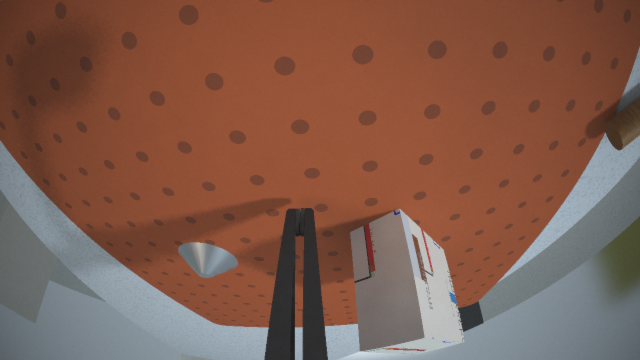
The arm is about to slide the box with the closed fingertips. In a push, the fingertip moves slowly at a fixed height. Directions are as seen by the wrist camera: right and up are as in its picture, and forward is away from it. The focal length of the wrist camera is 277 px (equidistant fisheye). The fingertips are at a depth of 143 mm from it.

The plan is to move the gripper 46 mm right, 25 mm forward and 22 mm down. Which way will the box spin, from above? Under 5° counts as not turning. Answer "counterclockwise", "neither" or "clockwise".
neither
